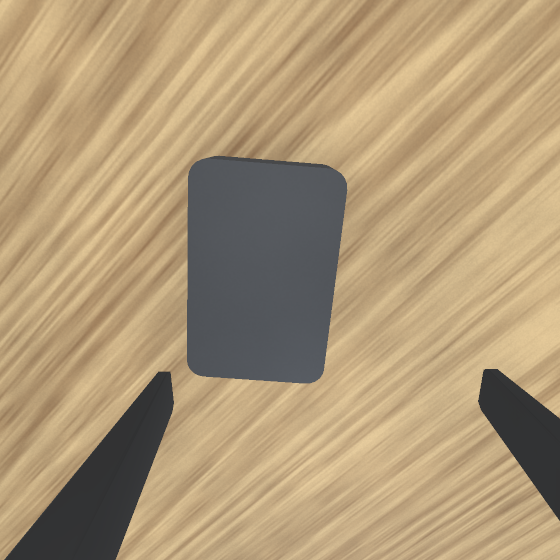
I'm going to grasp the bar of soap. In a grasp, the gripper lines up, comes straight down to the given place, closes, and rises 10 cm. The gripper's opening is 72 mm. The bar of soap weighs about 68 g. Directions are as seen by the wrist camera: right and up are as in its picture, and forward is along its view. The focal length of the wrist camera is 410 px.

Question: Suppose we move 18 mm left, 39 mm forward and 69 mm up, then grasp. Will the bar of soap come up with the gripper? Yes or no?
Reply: No
